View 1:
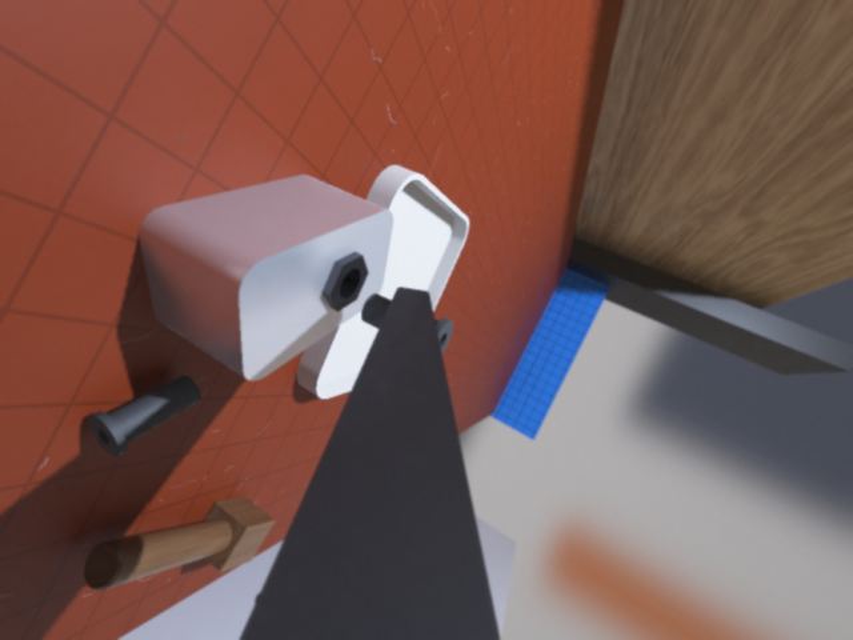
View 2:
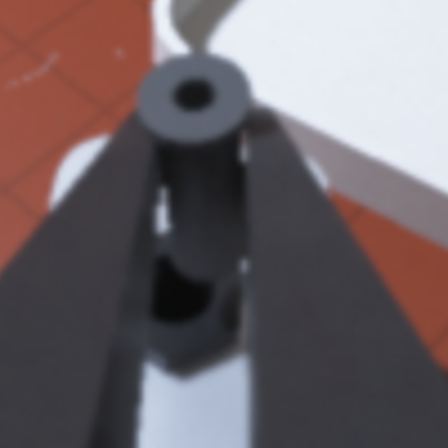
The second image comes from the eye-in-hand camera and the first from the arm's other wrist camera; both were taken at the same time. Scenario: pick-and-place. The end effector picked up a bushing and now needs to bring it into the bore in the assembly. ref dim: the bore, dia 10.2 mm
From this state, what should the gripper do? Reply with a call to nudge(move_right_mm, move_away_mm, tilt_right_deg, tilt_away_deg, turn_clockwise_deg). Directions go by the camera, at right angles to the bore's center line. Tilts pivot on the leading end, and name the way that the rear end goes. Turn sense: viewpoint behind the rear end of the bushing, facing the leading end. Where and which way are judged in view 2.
nudge(-4.3, 1.0, 4, 0, 0)
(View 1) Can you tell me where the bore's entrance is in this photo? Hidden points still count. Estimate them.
(350, 283)
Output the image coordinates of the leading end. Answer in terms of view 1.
(370, 307)
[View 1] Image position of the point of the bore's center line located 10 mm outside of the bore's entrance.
(376, 297)
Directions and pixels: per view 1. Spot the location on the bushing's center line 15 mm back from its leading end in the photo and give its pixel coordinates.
(412, 327)
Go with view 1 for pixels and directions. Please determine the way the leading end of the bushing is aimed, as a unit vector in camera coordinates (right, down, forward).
[-0.86, -0.38, 0.34]
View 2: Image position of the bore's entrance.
(175, 287)
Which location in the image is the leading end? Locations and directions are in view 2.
(209, 245)
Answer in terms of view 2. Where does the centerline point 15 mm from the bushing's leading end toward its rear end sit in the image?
(201, 159)
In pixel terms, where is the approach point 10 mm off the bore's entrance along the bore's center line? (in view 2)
(173, 233)
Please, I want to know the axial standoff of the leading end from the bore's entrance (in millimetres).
9
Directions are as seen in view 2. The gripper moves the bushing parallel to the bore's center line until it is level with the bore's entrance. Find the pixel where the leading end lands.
(210, 293)
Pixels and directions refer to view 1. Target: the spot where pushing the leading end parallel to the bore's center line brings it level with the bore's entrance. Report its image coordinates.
(348, 296)
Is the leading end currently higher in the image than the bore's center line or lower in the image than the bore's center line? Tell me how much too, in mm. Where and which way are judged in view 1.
4 mm lower
